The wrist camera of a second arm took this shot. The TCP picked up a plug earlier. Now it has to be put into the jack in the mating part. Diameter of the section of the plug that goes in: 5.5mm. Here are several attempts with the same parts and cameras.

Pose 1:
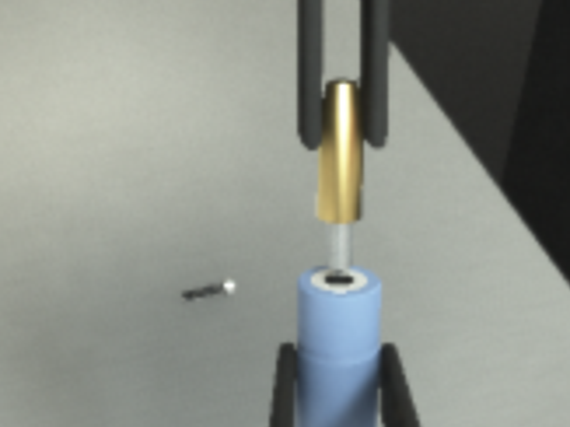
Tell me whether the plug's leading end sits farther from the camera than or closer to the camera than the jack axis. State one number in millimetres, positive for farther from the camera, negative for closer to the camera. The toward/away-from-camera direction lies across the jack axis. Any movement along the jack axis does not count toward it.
0.0

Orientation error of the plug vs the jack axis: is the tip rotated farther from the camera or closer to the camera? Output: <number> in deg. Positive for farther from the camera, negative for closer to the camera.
0

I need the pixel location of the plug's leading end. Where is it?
[339, 268]

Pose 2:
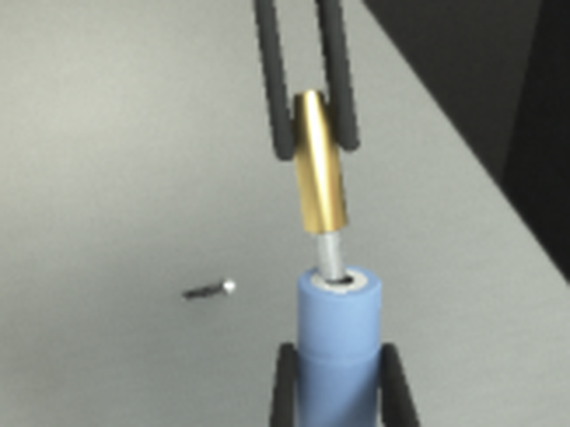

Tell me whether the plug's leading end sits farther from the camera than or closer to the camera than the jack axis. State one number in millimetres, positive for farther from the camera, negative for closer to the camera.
-0.7

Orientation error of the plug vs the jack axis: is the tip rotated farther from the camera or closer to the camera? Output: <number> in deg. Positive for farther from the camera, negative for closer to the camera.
-4

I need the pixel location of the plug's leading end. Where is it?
[333, 279]

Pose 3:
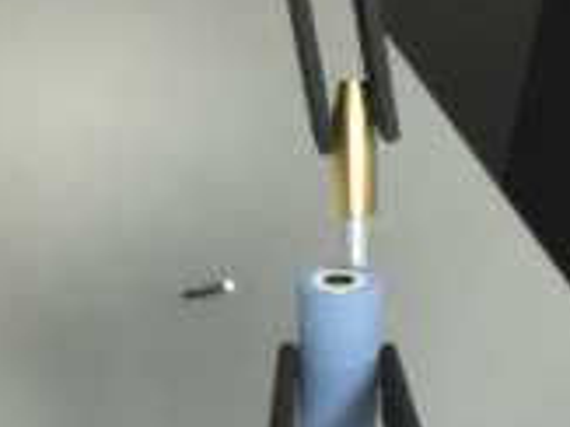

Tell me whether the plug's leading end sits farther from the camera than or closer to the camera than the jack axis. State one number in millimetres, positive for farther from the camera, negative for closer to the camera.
4.1

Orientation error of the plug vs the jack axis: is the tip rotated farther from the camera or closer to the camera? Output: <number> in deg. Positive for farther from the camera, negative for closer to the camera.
-10

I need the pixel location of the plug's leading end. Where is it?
[355, 265]

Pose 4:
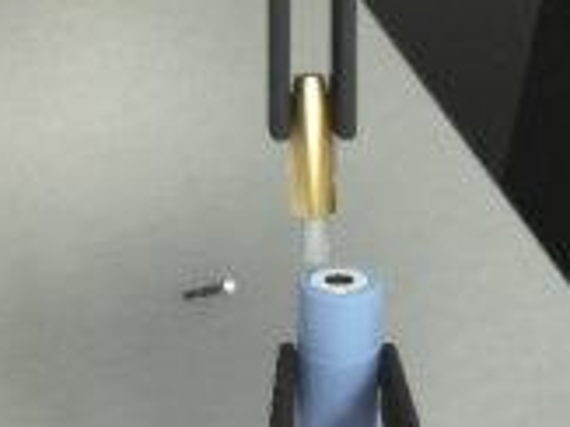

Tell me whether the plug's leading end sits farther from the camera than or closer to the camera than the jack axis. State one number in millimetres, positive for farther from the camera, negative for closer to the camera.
0.3

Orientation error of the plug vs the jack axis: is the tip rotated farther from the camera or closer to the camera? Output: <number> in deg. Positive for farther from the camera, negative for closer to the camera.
-1

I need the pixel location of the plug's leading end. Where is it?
[314, 263]

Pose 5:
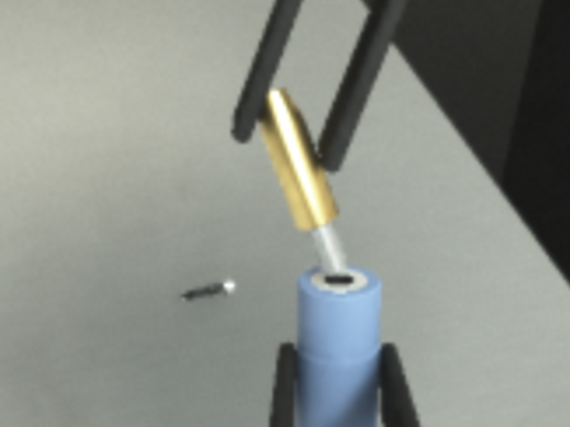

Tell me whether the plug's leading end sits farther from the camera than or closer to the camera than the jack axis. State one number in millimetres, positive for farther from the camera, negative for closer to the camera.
-2.0

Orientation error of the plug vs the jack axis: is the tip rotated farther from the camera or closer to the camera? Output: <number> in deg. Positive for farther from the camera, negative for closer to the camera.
-4

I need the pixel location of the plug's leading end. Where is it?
[337, 271]

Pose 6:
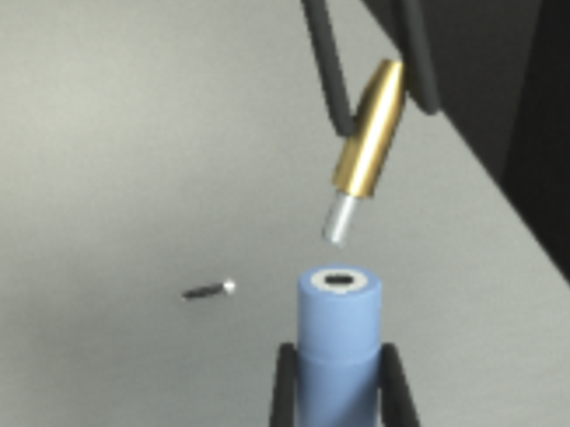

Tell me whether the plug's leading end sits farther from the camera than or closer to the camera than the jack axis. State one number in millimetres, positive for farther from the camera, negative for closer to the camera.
-0.5

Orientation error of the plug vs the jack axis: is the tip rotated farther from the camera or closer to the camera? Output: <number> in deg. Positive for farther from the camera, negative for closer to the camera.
-10

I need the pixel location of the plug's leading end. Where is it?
[332, 242]

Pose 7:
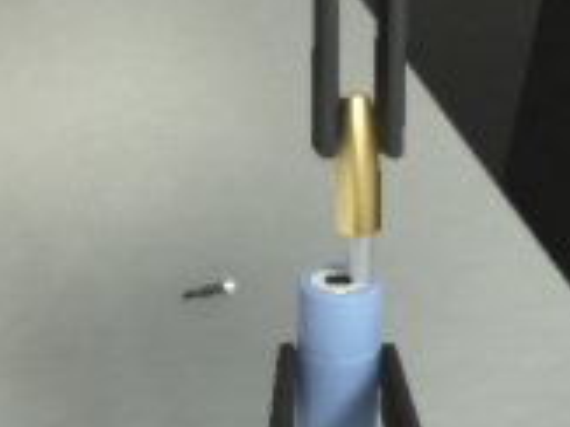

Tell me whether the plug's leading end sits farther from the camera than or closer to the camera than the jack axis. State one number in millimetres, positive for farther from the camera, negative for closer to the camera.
0.4

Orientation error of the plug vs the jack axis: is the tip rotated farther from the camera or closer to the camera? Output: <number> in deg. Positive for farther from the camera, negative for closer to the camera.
5

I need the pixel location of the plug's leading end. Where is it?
[360, 277]

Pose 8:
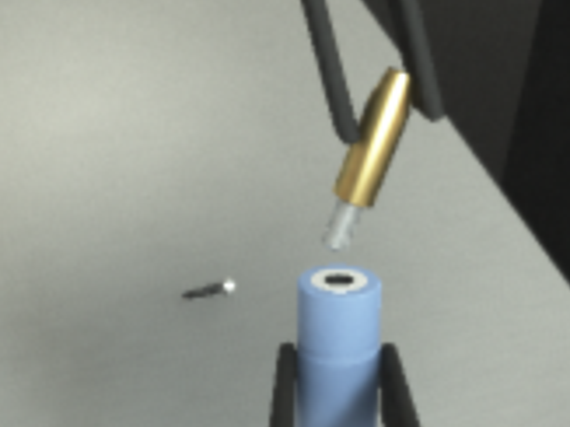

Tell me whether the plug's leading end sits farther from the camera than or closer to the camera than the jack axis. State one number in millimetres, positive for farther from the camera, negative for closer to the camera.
1.0

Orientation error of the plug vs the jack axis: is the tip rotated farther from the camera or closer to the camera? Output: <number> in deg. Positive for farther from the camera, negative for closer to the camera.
-3

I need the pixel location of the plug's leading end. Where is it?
[333, 247]
